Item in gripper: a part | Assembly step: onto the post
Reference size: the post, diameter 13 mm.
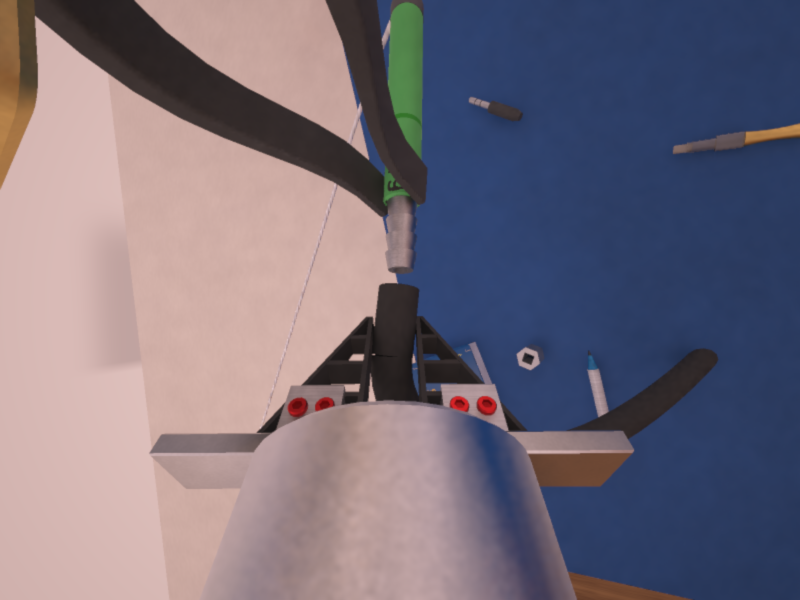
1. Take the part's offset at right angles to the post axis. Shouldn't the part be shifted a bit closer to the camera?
Yes
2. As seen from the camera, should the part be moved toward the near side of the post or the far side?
near
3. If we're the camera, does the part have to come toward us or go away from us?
toward us
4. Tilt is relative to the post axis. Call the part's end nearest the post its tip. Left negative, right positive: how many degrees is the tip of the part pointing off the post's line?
4°
